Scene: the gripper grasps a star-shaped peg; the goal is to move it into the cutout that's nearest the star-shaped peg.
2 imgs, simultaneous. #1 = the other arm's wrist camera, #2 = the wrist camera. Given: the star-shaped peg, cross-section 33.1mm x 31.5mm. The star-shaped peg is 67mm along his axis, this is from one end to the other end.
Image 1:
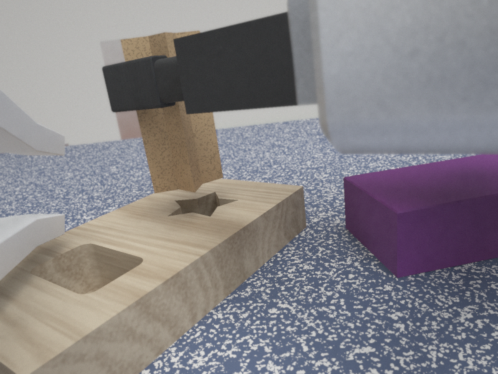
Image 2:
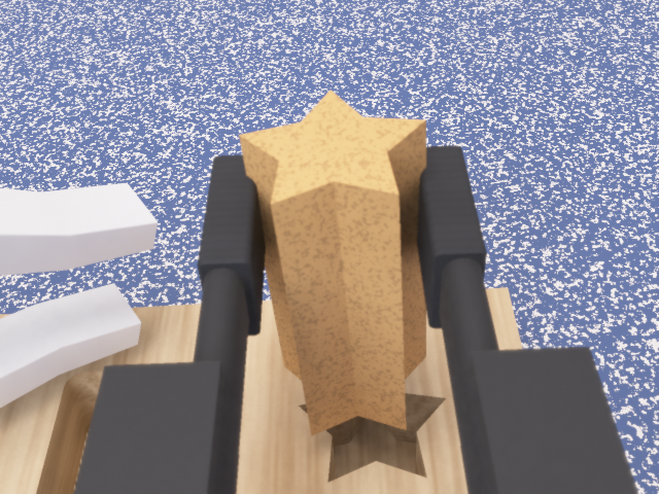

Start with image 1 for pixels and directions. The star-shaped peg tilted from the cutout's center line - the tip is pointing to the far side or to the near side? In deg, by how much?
Far side, 1 degree
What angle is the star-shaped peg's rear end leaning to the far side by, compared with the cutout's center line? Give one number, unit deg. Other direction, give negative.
-1
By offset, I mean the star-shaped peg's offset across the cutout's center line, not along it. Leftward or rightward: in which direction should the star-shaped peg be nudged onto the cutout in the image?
Rightward
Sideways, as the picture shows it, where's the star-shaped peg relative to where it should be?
Too far left
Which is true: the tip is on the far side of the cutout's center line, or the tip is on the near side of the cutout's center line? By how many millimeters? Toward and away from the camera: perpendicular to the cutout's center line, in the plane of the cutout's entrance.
Near side, 0.2 mm
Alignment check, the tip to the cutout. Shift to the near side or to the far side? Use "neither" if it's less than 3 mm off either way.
neither
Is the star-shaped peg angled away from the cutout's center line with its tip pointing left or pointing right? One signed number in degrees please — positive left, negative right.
-1
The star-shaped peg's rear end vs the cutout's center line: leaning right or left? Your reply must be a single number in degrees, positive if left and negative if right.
+1
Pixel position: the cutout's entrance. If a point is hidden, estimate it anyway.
(201, 204)
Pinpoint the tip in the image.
(187, 182)
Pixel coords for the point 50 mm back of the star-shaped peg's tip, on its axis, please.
(167, 76)
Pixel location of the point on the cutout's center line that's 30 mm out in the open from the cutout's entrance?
(191, 145)
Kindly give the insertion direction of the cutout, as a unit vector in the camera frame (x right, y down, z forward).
[0.11, 0.95, 0.30]
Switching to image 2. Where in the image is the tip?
(355, 380)
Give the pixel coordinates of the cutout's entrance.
(373, 422)
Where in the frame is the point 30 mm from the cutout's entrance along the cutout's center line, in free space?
(370, 341)
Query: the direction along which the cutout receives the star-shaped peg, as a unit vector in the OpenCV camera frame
[0.06, 0.72, 0.69]
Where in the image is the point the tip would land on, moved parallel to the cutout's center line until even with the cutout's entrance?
(357, 411)
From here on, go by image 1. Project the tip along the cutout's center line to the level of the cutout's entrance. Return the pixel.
(191, 206)
